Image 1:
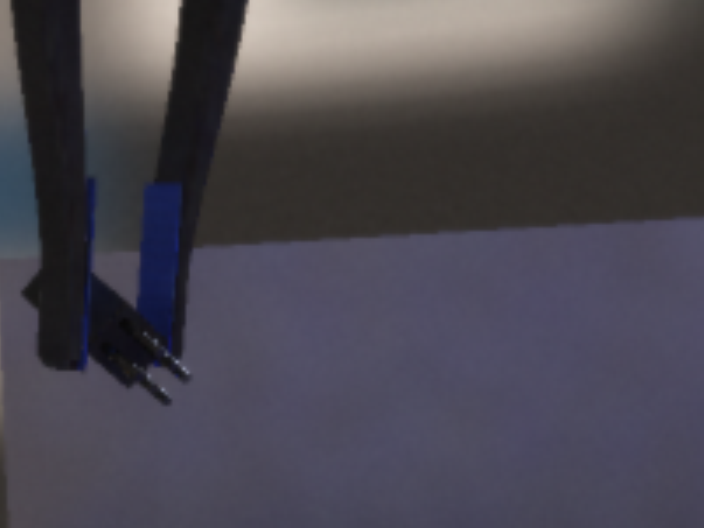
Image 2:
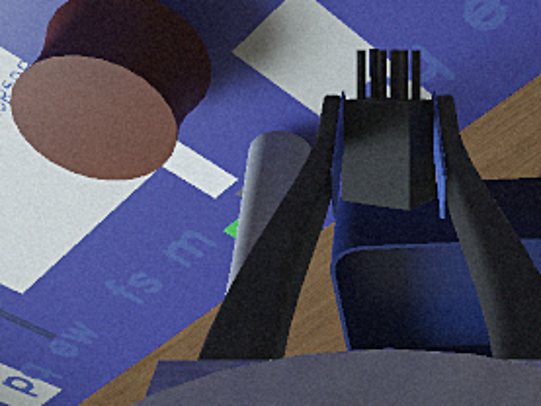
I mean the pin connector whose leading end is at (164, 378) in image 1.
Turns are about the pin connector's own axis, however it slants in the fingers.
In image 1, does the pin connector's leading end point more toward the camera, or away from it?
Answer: Toward
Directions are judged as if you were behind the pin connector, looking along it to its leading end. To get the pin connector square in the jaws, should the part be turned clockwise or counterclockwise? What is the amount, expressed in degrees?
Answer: Clockwise, 31 degrees
